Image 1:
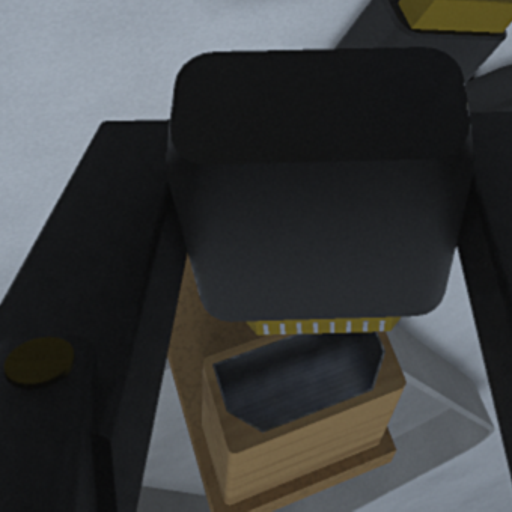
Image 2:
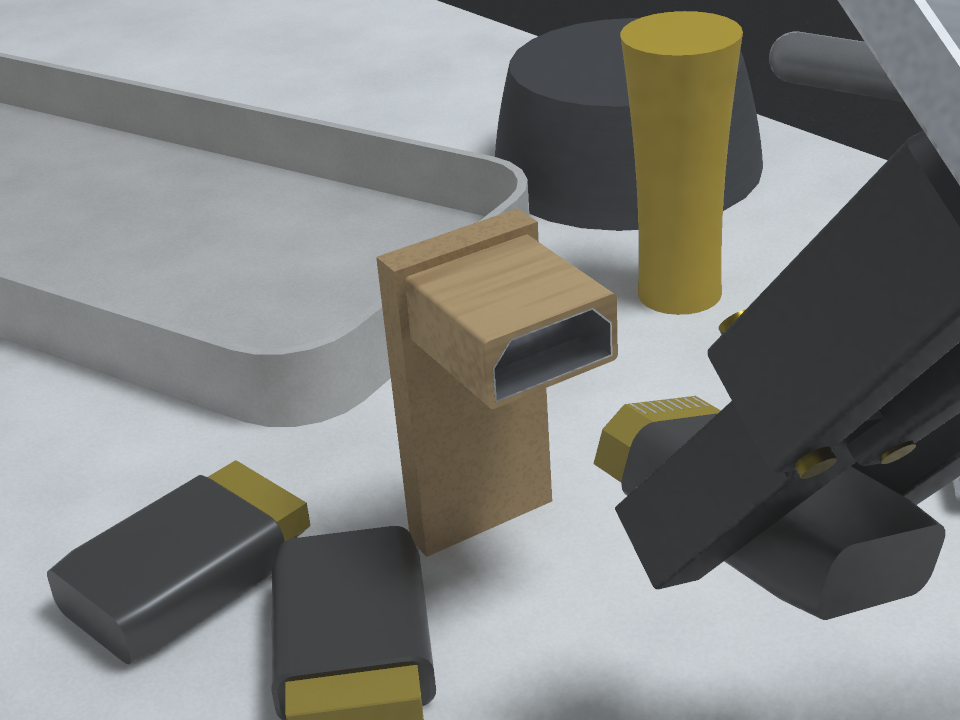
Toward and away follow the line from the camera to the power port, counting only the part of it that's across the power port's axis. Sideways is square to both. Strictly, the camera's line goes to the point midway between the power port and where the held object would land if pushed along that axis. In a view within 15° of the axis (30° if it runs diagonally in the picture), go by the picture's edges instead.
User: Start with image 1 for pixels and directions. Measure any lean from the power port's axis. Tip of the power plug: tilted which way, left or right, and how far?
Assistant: 5° to the right
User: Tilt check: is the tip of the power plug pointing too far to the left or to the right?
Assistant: right
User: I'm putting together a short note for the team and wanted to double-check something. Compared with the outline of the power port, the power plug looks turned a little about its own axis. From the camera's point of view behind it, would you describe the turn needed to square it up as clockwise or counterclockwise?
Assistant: Counterclockwise
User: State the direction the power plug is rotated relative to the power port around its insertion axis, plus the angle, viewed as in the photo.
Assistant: clockwise, 20°
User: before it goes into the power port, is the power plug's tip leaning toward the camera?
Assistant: no
